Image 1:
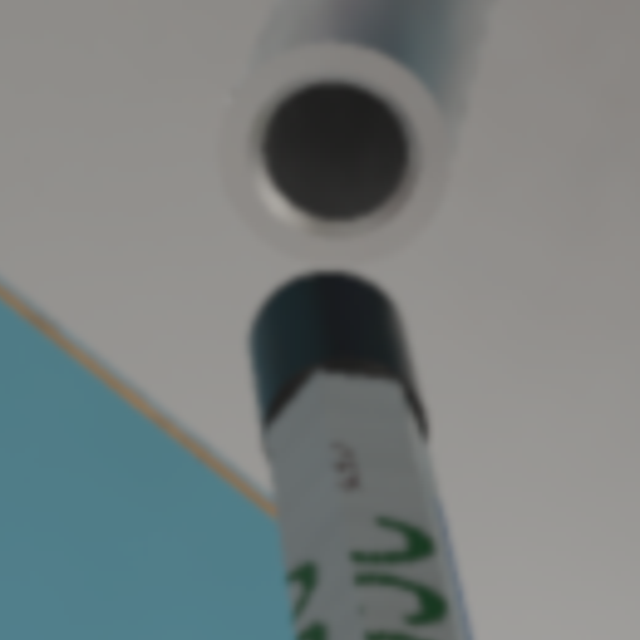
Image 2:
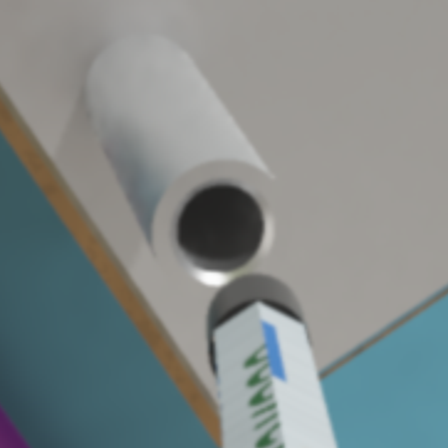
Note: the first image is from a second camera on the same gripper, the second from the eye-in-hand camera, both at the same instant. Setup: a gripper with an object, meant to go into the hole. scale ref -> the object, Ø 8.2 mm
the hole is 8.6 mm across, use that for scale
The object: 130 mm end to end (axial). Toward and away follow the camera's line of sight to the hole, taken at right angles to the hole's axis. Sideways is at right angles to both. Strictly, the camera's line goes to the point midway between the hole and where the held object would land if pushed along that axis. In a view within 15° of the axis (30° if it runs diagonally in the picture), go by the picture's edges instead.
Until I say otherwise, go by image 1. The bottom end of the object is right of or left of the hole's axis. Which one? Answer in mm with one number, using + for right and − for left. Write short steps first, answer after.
Leading end at (326, 335), hole at (333, 155)
Gap along the axis ≈ 29.8 mm
Pushed straight in, it lands at (379, 164)
Its miss has a component of 46.5 px right
Scale that way ≈ 17.22 px/mm
Offset = 46.5 / 17.22 = 2.7 mm
So: 2.7
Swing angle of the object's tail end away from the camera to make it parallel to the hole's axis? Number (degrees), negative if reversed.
-1
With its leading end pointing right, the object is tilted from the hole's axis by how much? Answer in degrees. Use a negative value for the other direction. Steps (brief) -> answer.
Leading end at (326, 335)
30 mm back along its center line: (377, 601)
If it were straight, that would be at (257, 555)
The difference has a component of 128.3 px right
At about 22.09 px/mm, that's 128.3 / 22.09 = 5.8 mm
Its tail end leans asin(5.8 / 30) = 11° that way, so its leading end points left
So: -11
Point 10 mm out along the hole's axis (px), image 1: (315, 208)
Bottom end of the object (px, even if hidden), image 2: (254, 320)
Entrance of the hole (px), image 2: (222, 231)
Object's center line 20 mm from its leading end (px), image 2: (263, 373)
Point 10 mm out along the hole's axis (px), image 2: (240, 263)
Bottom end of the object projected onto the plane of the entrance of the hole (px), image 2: (197, 219)
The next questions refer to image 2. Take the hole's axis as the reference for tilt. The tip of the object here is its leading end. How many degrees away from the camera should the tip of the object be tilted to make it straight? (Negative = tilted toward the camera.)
-11°
